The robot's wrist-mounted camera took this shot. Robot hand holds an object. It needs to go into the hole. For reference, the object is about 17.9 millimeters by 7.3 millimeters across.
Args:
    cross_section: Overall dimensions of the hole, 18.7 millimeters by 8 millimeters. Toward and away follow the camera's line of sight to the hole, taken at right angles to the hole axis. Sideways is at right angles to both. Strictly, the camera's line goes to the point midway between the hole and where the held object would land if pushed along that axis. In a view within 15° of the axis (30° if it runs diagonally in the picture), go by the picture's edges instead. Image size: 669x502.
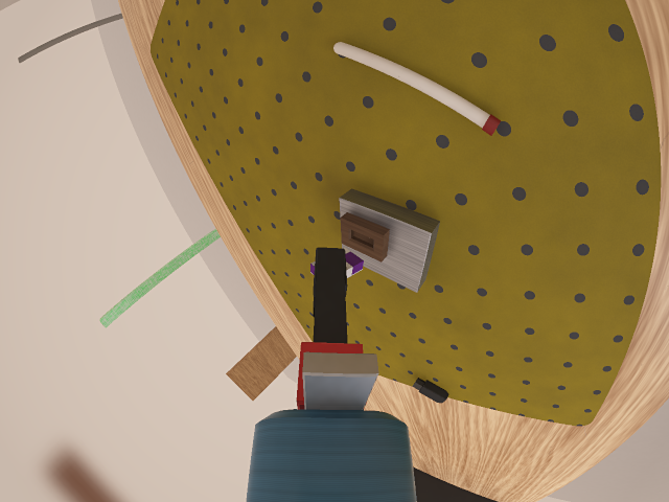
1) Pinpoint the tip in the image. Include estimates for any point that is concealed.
(353, 258)

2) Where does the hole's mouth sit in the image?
(361, 239)

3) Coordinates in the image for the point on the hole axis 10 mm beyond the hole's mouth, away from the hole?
(352, 247)

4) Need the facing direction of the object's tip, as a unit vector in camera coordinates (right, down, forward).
[0.75, -0.37, 0.54]

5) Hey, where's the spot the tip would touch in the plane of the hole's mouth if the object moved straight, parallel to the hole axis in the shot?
(368, 243)

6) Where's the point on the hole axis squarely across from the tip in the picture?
(346, 254)

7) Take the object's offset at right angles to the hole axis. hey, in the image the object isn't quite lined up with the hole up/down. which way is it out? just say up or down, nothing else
down

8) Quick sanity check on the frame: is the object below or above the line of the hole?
Below

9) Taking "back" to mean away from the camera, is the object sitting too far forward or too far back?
too far forward

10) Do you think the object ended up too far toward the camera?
Yes

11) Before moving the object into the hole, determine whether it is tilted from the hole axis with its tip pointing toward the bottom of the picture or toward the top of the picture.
Down

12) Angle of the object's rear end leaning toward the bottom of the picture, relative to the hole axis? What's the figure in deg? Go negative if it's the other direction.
-14
